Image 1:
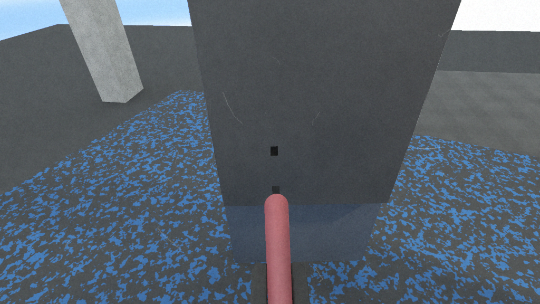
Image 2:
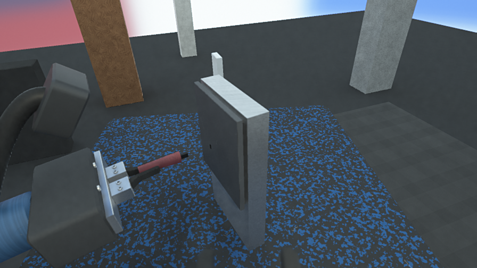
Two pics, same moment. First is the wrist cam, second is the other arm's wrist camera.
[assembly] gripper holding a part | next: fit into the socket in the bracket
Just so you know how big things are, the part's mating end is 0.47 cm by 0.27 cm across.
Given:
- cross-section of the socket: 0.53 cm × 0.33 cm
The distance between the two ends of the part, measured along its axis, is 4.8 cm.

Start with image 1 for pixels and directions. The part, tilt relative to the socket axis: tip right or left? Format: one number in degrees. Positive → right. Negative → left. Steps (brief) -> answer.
Tip at (275,190)
30 mm back along its center line: (278,263)
If it were straight, that would be at (278,263)
The difference has a component of 0.0 px left
At about 3.42 px/mm, that's 0.0 / 3.42 = 0.0 mm
Its rear end leans asin(0.0 / 30) = 0° that way
=> 0
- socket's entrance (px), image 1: (274,151)
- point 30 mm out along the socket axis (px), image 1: (276,200)
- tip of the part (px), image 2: (187,154)
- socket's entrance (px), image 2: (210,146)
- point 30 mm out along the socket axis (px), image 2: (182,155)
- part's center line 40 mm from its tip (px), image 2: (147,167)
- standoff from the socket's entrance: 24.9 mm
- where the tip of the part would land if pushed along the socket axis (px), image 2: (210,146)
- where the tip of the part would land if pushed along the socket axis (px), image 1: (274,151)

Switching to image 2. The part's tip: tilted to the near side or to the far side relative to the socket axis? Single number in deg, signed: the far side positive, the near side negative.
0
